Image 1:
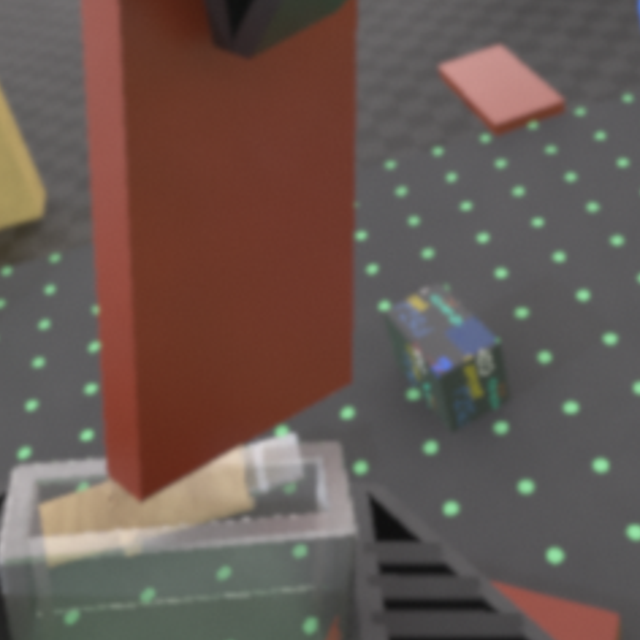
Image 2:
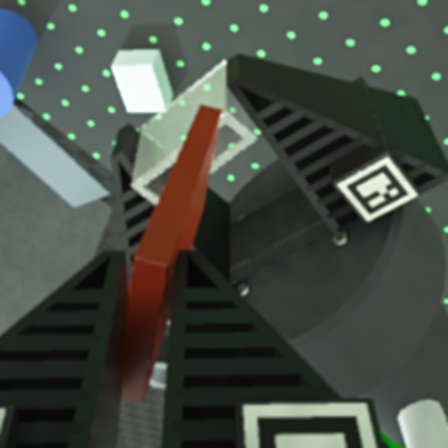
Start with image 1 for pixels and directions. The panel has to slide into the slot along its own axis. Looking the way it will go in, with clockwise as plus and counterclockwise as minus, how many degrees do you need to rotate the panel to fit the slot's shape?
+37.8°
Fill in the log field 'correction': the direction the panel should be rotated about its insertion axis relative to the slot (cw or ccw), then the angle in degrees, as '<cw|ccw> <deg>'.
cw 37.8
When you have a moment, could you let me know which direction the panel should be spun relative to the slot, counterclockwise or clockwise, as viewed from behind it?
Clockwise
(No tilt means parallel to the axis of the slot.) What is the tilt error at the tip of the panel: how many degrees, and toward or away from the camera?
13.3° toward the camera
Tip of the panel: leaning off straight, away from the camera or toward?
Toward
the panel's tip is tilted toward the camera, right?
yes
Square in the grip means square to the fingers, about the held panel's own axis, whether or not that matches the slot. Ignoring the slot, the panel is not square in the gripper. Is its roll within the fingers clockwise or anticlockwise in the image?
Clockwise
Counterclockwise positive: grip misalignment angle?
-9.8°
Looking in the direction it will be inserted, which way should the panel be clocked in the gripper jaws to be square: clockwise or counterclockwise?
Counterclockwise
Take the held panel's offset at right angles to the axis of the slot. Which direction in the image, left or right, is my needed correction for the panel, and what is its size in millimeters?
Left, 6.2 mm
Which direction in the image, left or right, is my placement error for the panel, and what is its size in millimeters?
Right, 6.2 mm
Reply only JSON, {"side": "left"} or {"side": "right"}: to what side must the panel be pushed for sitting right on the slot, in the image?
{"side": "left"}
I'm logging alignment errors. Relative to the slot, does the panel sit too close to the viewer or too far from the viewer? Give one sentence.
It sits too far from the viewer.
